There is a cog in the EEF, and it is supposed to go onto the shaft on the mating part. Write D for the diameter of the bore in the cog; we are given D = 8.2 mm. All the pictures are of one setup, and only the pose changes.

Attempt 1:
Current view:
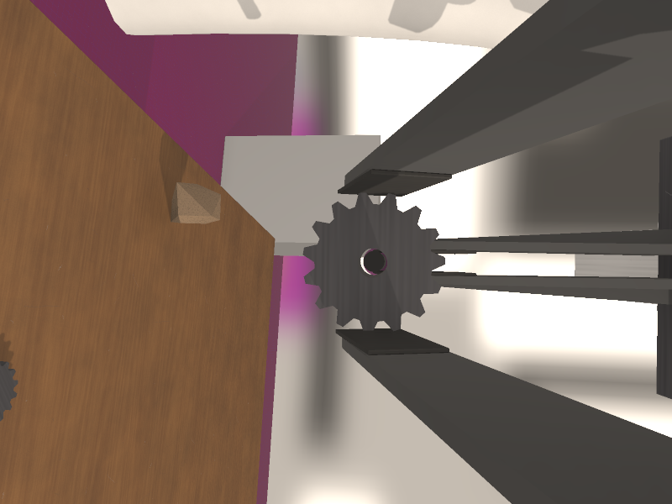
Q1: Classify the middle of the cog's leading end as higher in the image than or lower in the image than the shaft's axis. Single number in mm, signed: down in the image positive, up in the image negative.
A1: 0.0
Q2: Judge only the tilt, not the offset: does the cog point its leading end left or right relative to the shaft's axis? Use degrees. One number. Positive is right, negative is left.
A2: 0
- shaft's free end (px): (373,261)
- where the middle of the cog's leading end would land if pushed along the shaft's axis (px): (374,261)

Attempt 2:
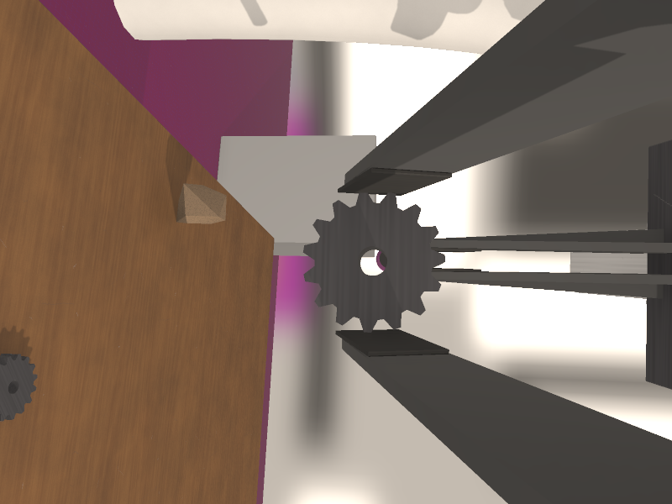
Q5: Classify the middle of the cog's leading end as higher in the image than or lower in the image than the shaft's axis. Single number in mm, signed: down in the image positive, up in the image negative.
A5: +1.6
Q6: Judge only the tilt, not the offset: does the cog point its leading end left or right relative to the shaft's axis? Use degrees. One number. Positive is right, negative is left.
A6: 0
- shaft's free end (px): (389,258)
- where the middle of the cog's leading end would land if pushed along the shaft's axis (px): (375,263)

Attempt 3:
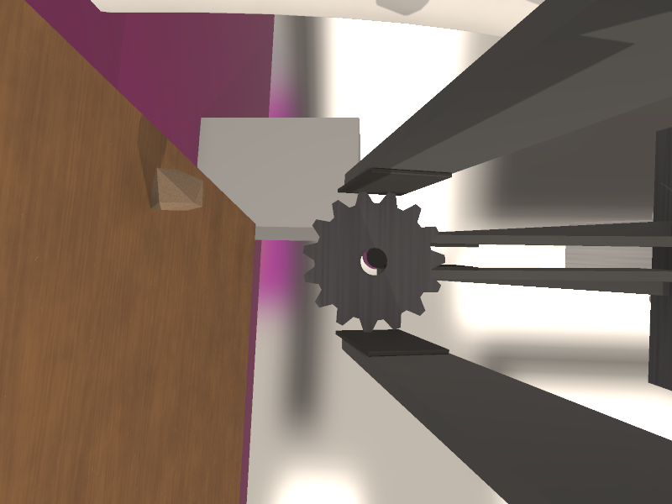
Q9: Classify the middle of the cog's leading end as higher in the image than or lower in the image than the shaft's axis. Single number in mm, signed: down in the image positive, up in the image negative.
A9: +1.4
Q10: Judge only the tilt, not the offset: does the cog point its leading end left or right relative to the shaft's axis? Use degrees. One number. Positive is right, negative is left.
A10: +3
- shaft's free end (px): (377,256)
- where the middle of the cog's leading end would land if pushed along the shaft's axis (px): (374,261)

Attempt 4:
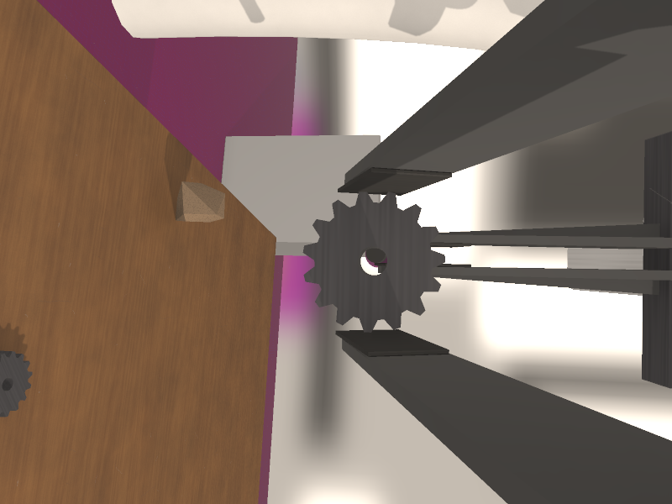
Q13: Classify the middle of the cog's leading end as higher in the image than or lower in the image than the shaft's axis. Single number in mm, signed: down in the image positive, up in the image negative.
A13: +2.9
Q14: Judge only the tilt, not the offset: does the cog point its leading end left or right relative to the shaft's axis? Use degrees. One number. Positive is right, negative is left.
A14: 0
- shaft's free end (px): (375,253)
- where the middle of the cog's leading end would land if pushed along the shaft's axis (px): (376,261)

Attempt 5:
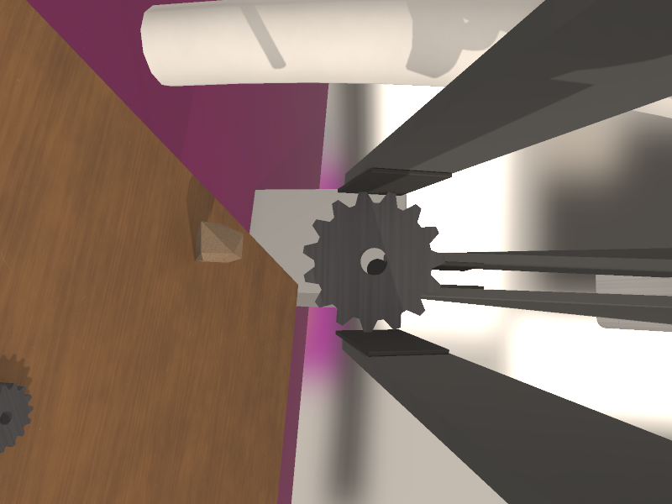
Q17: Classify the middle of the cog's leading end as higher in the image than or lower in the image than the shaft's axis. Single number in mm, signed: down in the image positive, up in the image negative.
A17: -1.9
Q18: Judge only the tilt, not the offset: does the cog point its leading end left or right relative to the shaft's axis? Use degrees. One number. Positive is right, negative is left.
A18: -3
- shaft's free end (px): (377,269)
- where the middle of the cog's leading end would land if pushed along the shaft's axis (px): (375,263)

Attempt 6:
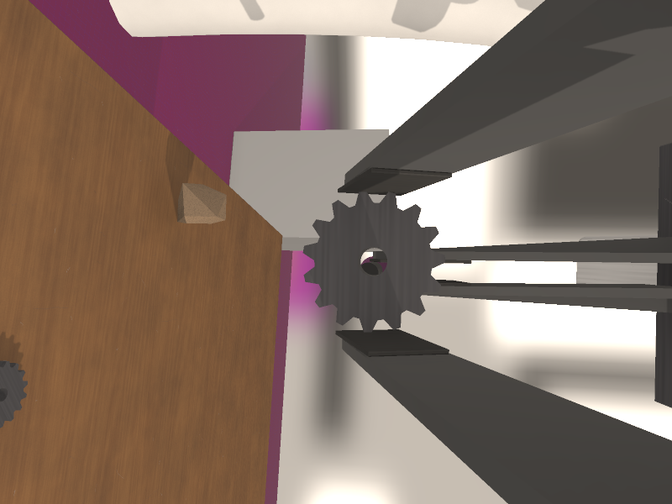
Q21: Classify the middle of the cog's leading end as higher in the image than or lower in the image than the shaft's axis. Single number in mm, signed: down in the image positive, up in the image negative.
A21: -3.7
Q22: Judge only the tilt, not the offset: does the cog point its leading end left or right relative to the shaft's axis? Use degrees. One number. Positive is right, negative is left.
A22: -1
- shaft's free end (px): (367,273)
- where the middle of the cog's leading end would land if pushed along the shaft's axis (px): (375,261)

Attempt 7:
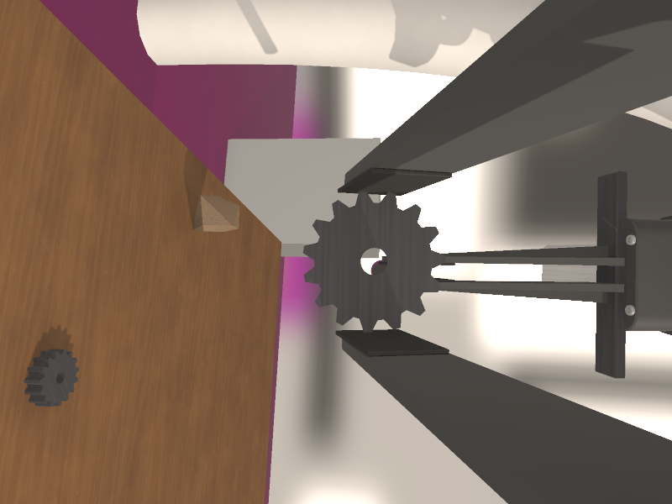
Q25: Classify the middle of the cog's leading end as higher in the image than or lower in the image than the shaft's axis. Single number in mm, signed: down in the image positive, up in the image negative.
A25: -4.4
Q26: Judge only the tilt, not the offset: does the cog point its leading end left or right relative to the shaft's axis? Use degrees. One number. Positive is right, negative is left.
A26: 0
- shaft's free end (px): (379,271)
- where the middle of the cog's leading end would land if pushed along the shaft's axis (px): (380,261)

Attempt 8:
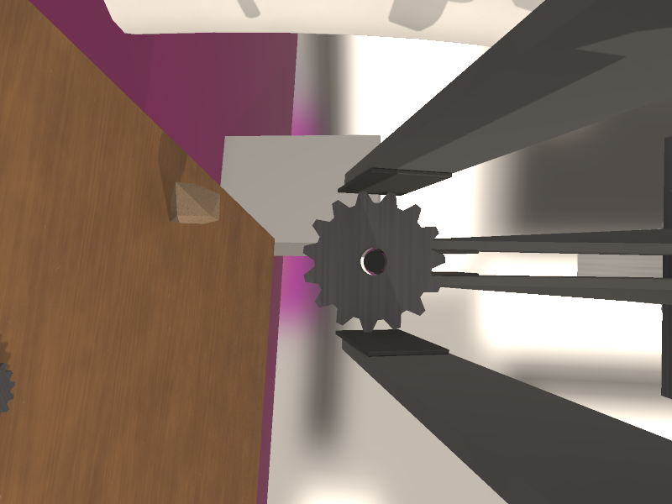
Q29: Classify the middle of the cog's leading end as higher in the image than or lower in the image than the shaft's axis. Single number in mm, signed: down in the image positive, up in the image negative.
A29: 0.0
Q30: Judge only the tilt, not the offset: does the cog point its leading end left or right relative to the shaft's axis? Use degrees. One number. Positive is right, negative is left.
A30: 0
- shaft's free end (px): (374,261)
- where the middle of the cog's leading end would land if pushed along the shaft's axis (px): (374,261)
